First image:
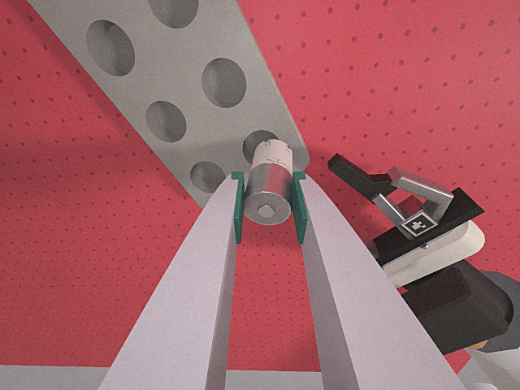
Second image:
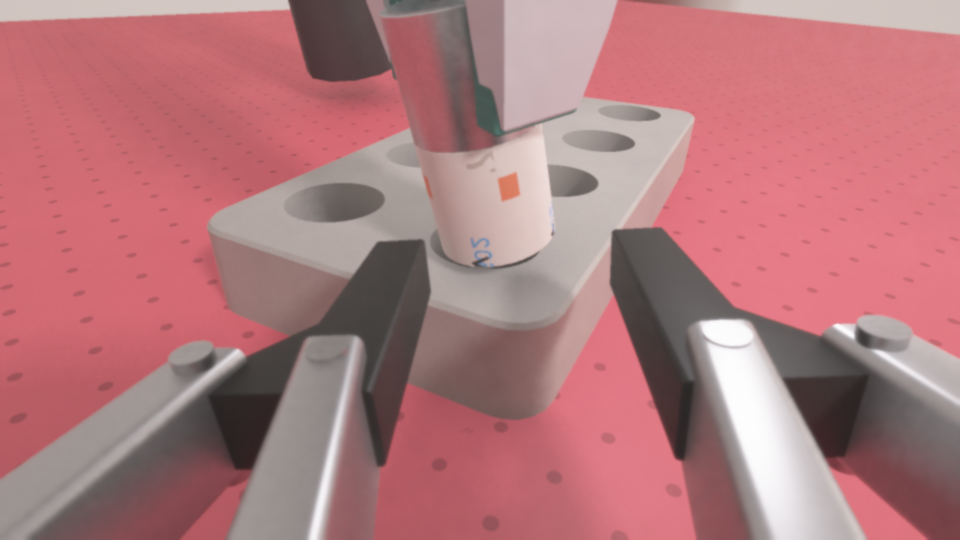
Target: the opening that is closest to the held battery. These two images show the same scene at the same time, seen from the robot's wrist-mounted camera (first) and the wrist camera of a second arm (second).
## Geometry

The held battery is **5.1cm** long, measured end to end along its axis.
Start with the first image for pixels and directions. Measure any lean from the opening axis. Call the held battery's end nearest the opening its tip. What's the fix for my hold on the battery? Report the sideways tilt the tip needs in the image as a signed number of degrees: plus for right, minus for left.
-3°
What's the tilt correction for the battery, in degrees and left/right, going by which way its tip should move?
3° left
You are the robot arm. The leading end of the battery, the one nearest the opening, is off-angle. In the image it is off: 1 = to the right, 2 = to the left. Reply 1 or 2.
1
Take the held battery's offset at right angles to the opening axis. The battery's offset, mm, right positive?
8.1 mm
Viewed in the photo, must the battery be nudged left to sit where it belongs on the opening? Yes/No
Yes
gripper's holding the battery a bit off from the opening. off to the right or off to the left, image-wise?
to the right
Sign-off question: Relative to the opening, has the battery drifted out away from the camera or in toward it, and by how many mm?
Out away from the camera, 1.8 mm
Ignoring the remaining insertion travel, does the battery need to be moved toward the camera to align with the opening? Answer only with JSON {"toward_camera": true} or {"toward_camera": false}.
{"toward_camera": true}
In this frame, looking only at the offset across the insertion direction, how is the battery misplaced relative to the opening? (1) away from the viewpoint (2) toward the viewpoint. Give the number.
1
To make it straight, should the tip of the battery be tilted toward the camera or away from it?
The tip should be tilted 12° away from the camera.
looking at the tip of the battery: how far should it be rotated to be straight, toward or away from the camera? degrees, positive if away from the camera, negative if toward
+12°
